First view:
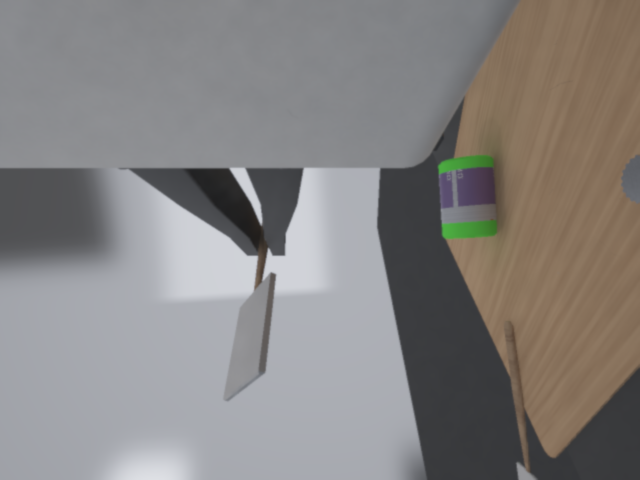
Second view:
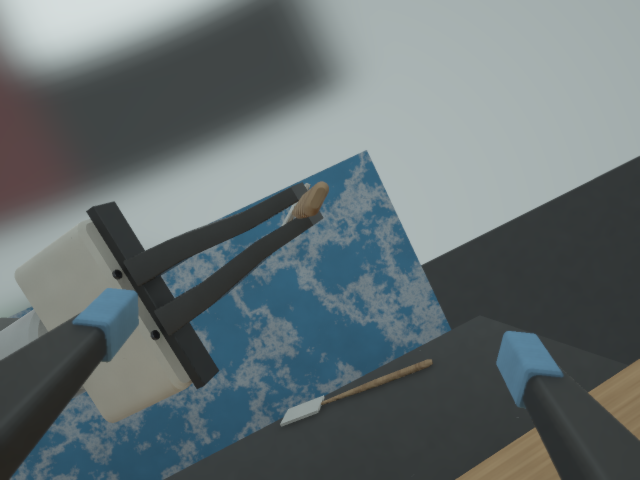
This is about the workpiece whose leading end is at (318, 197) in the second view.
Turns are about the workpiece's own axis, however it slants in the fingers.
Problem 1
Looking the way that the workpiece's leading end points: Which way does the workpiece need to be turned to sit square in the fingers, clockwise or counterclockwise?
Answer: counterclockwise
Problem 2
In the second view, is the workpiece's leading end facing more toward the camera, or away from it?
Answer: toward
